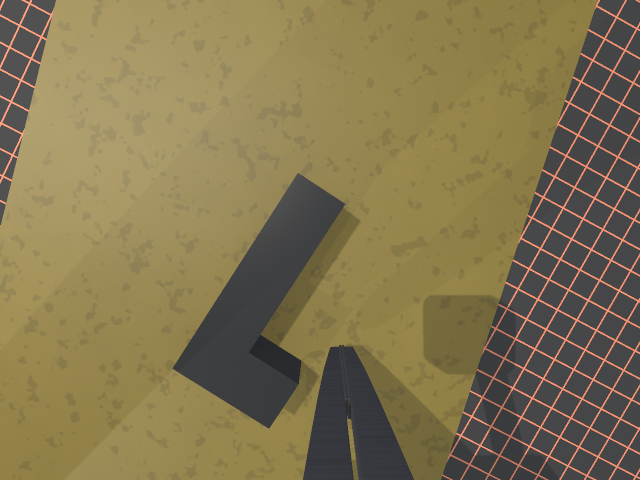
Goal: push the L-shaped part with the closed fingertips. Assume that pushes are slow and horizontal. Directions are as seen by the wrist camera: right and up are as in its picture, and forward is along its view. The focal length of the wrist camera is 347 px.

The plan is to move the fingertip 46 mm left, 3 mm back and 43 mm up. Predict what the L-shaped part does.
It slides, and turns counterclockwise by about 20° (seen from above).
